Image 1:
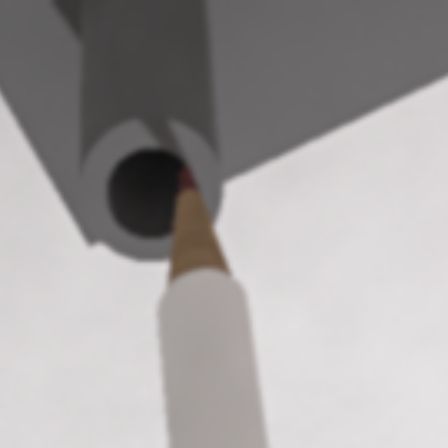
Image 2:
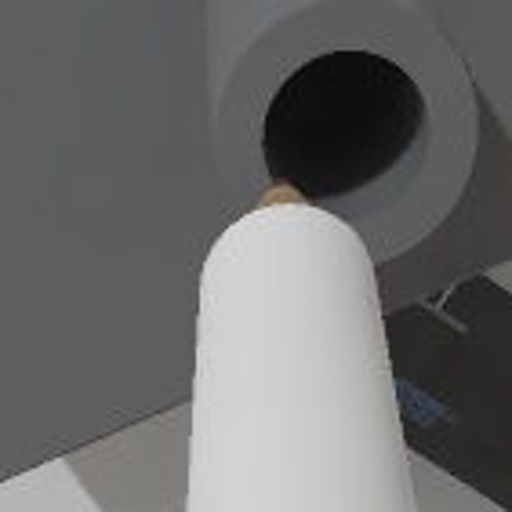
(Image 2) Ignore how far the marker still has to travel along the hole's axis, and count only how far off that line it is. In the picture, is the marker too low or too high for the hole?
It's too low in the picture.

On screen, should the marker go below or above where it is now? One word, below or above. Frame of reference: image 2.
above

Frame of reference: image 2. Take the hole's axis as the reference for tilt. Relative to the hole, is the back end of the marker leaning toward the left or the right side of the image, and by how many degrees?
Toward the left side, 2 degrees

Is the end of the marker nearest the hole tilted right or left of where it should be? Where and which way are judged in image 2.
right

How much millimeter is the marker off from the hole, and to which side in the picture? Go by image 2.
5.7 mm to the left
